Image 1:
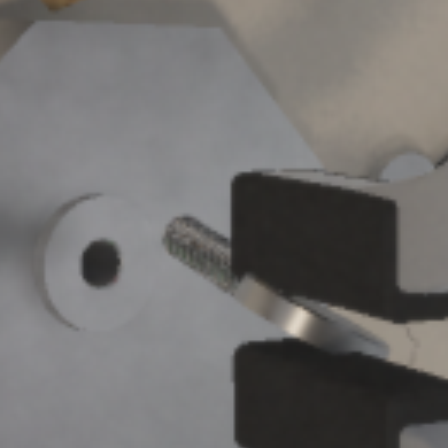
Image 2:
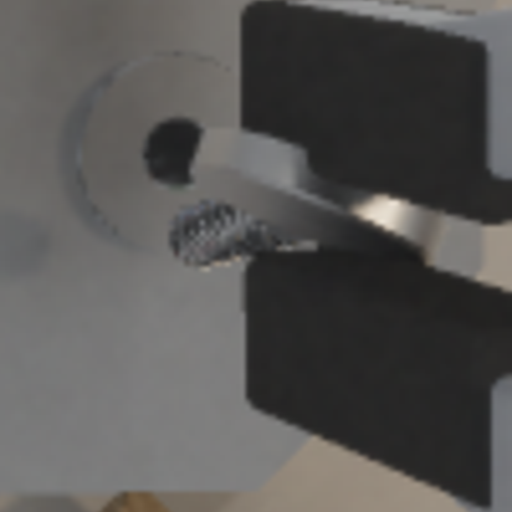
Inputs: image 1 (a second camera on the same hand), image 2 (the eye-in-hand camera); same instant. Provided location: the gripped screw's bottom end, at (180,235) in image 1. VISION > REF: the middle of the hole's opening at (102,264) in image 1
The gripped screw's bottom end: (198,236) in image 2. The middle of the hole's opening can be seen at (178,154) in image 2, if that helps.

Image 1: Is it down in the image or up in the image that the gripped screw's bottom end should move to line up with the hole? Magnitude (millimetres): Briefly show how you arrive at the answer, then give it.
Tip at (180,235), hole at (102,264)
Gap along the axis ≈ 11.0 mm
Pushed straight in, it lands at (111,225)
Its miss has a component of 40.1 px up in the image
Scale that way ≈ 10.82 px/mm
Offset = 40.1 / 10.82 = 3.7 mm
Answer: 3.7 mm down

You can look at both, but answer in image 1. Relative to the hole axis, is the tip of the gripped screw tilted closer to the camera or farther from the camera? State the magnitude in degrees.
3° farther

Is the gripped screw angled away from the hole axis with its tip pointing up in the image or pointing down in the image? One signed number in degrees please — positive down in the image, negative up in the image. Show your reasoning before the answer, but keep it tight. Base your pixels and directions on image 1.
Tip at (180,235)
20 mm back along its center line: (300,313)
If it were straight, that would be at (323,255)
The difference has a component of 60.8 px down in the image
At about 12.26 px/mm, that's 60.8 / 12.26 = 5.0 mm
Its rear end leans asin(5.0 / 20) = 14° that way, so its tip points up in the image
Answer: -14
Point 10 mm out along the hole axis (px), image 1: (164,274)
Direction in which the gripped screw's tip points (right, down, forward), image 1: [-0.55, -0.31, 0.78]
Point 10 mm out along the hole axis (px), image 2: (212,175)
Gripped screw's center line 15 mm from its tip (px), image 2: (277,213)
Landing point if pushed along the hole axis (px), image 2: (162,210)
